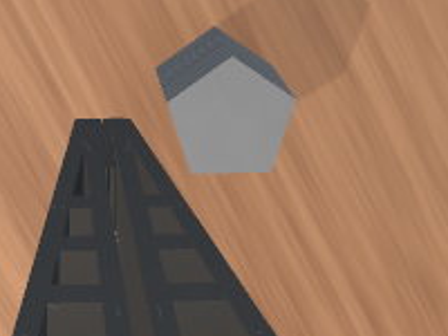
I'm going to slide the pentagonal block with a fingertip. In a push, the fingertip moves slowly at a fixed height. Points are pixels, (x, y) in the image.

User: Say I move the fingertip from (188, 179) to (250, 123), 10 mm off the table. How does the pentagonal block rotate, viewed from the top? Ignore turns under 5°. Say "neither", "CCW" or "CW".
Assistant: CCW
